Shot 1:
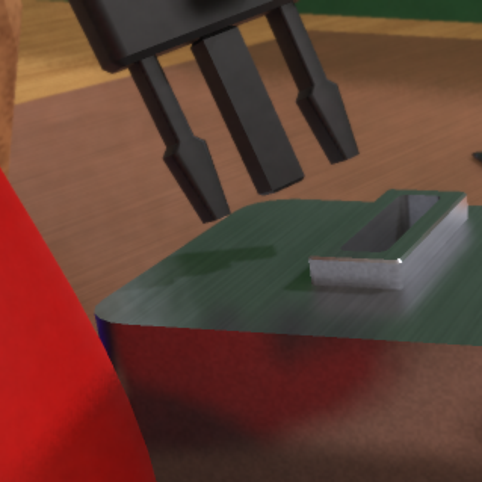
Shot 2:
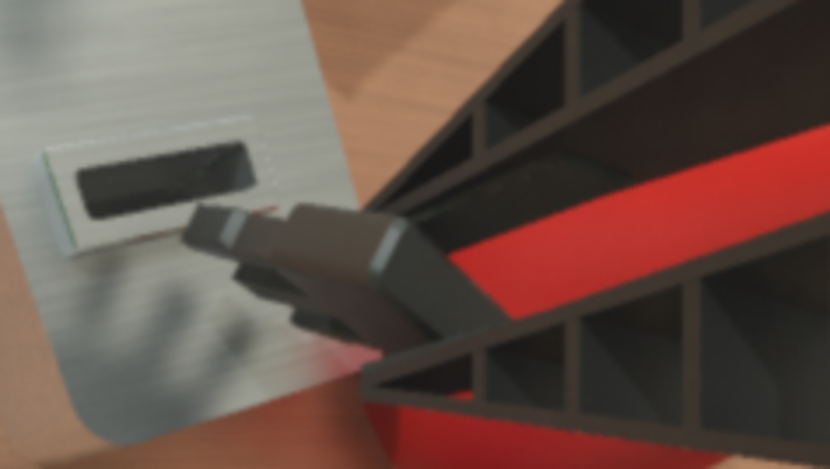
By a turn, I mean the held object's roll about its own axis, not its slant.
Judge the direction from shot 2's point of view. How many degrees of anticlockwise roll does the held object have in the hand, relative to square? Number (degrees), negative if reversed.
-18

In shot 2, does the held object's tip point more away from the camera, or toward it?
away

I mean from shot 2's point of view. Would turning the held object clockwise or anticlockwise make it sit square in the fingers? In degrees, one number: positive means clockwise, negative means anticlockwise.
-18
